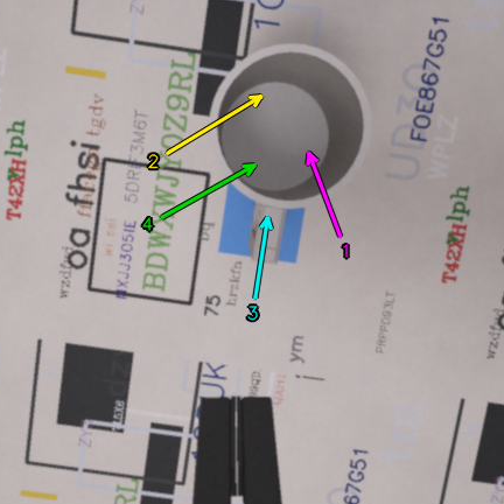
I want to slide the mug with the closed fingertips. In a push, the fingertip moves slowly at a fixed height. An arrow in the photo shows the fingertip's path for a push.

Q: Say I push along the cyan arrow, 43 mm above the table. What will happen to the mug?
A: It slides along with almost no turn.
